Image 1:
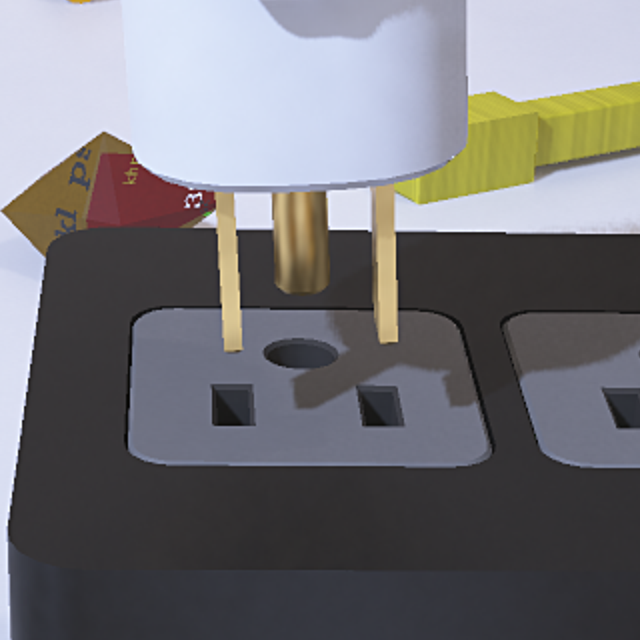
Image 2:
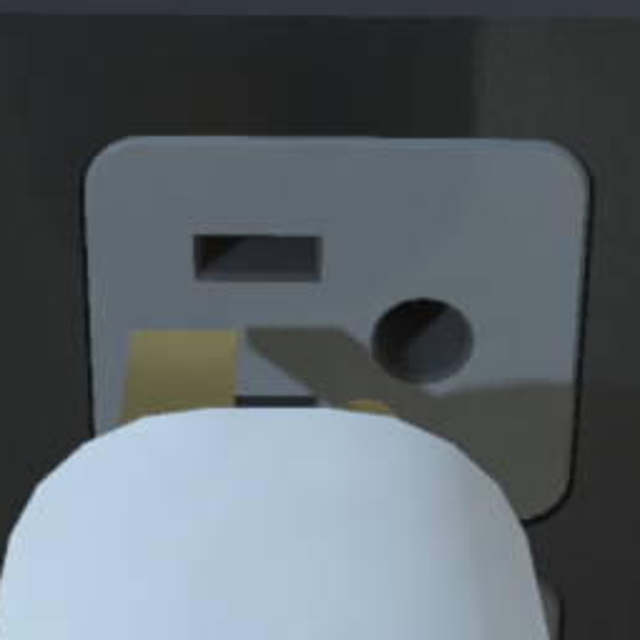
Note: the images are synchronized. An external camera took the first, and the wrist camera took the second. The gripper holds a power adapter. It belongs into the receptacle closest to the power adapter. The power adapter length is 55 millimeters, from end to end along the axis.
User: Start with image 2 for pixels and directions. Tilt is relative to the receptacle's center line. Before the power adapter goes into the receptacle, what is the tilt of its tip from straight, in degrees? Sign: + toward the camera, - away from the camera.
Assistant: -4°
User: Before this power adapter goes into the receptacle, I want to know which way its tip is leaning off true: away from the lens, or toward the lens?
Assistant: Away from the lens
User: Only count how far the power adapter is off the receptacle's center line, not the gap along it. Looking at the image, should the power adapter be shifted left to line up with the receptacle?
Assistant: No
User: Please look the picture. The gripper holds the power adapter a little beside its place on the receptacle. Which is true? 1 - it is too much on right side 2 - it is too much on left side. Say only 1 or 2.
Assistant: 2
